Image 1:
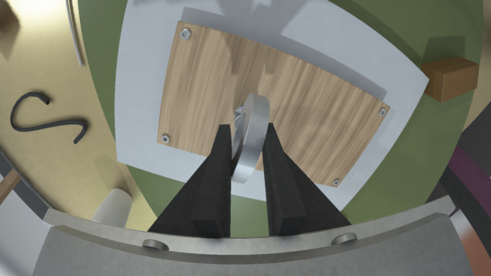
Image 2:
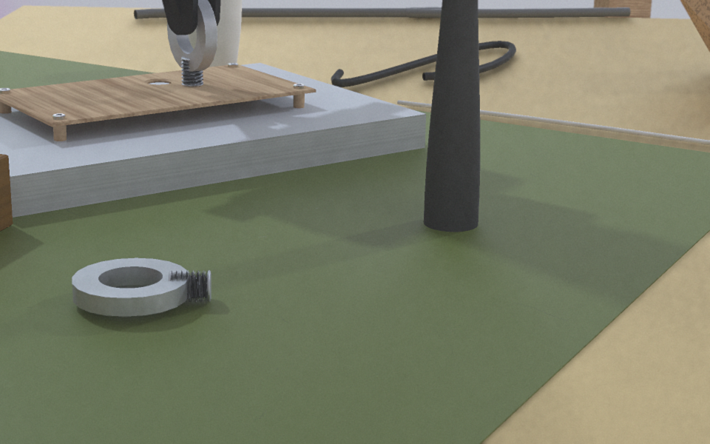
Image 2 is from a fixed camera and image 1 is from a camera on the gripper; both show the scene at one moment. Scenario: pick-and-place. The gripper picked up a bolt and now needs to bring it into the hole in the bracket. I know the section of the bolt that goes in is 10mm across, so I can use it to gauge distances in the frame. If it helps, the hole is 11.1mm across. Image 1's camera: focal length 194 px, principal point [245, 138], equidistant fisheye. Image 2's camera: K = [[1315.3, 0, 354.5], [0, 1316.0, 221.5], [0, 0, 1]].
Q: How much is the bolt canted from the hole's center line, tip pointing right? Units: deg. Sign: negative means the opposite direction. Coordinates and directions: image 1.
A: 0

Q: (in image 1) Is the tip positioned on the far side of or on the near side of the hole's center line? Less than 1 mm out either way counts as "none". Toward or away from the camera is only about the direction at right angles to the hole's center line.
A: Near side

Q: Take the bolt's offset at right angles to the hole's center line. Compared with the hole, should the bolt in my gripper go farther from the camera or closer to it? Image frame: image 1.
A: It should go farther from the camera.

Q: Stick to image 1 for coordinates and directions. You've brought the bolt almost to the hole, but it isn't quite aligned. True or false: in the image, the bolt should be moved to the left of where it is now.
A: False

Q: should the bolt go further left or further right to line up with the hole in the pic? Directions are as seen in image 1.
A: further right

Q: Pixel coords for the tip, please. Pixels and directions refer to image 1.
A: [244, 113]

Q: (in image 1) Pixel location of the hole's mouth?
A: [251, 141]

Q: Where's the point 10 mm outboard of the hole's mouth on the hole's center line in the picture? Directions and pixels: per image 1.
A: [252, 152]

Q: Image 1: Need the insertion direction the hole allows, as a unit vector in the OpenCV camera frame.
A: [-0.01, -0.52, 0.85]

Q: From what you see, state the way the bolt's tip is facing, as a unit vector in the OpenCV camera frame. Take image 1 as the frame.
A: [-0.01, -0.51, 0.86]

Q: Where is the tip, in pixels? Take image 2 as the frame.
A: [192, 84]

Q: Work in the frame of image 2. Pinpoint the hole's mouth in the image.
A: [159, 81]

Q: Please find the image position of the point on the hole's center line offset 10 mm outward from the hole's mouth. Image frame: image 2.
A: [158, 59]

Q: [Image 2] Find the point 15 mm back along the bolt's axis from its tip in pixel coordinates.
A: [192, 51]

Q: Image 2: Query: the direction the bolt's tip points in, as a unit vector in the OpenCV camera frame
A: [-0.03, 0.95, 0.31]

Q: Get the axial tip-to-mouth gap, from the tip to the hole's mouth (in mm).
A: 0.2

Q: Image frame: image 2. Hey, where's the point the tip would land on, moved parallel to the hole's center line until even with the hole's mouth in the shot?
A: [192, 85]

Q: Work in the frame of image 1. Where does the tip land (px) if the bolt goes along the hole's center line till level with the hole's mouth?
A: [244, 113]
